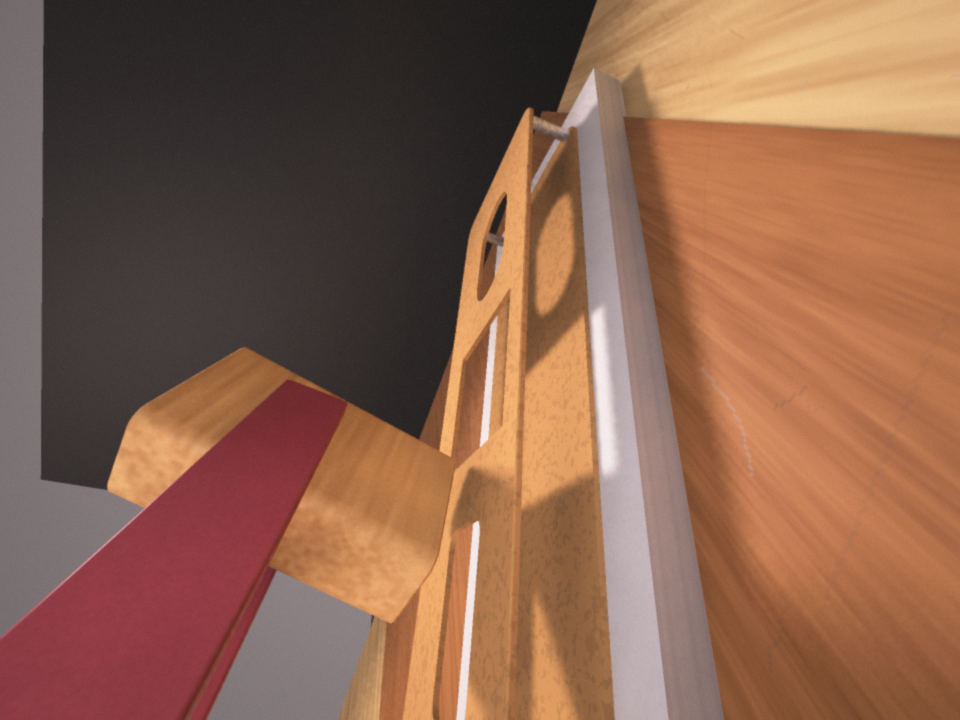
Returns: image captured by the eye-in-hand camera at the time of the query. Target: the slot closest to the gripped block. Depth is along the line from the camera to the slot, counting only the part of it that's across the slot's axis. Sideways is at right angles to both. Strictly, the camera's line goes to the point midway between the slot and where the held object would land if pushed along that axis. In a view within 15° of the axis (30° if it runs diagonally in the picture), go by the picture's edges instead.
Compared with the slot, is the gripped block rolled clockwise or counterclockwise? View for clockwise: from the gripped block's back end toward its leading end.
Counterclockwise

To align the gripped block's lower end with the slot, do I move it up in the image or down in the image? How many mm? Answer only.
18.8 mm down

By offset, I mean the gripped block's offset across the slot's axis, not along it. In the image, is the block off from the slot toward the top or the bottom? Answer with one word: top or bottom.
top

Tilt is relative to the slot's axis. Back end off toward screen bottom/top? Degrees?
Toward screen top, 16°

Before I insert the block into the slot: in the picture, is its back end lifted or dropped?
Lifted

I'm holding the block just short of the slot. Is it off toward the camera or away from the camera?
It's off away from the camera.

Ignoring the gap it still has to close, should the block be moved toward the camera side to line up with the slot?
Yes
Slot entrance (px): (456, 616)
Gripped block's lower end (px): (428, 531)
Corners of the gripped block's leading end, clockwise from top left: (457, 457), (437, 564), (390, 628), (421, 509)
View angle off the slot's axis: 73°
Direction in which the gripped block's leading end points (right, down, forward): [0.86, 0.49, 0.13]
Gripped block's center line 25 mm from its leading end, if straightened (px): (334, 516)
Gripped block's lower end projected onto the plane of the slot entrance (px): (462, 537)
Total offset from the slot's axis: 19.1 mm
